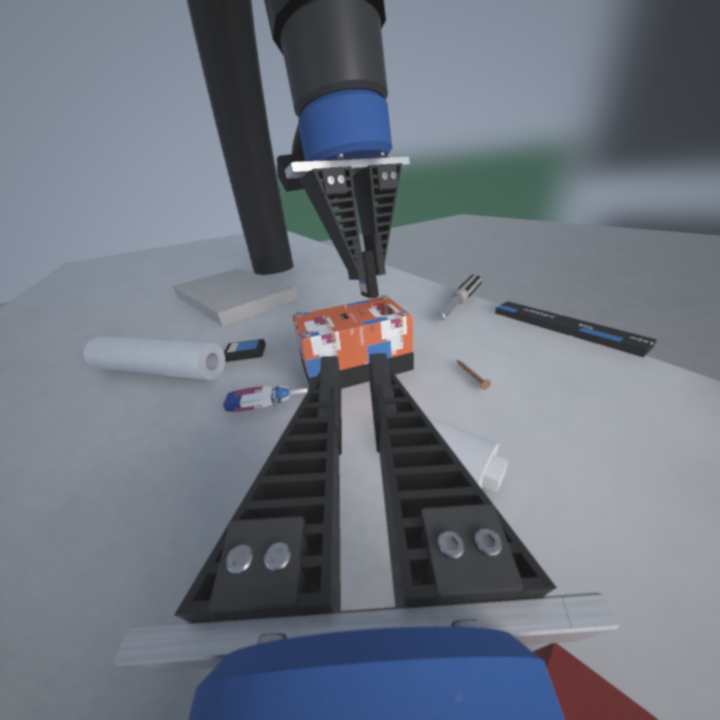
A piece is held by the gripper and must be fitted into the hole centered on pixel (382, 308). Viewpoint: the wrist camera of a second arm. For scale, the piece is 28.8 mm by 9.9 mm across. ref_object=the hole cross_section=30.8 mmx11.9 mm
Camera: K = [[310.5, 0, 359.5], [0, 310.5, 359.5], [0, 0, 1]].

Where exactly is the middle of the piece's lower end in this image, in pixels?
(369, 296)

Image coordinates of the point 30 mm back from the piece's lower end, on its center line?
(364, 261)

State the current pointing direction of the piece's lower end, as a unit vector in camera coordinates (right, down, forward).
[0.16, 0.92, 0.35]

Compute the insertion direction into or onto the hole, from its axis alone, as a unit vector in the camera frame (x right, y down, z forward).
[0.09, 0.85, 0.52]

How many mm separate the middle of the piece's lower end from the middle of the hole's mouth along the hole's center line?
3.7 mm

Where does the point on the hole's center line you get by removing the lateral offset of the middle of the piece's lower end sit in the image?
(382, 304)

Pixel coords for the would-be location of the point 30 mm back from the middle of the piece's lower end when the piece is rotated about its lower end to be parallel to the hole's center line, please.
(367, 262)

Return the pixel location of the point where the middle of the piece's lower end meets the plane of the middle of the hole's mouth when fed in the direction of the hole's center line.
(370, 300)

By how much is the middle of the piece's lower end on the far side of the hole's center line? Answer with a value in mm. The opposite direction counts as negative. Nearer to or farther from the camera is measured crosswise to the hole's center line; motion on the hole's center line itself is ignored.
+20.4

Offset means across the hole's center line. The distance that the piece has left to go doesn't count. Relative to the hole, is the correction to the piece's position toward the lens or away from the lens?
Toward the lens

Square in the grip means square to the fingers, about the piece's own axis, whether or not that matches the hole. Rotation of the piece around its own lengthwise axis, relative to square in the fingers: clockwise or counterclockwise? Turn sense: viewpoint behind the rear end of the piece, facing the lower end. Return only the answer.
clockwise

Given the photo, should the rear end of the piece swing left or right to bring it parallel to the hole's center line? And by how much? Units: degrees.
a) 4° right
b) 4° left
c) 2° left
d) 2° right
a

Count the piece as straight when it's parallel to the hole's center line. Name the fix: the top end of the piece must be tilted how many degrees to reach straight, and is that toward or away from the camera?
11 degrees toward the camera

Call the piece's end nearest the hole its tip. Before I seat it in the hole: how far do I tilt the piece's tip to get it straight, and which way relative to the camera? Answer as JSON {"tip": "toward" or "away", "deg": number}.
{"tip": "away", "deg": 11}

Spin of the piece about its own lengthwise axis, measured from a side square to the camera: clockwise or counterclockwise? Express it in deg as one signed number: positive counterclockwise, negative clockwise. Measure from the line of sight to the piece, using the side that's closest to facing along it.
+17

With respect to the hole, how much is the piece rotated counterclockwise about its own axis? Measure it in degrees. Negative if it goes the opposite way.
0
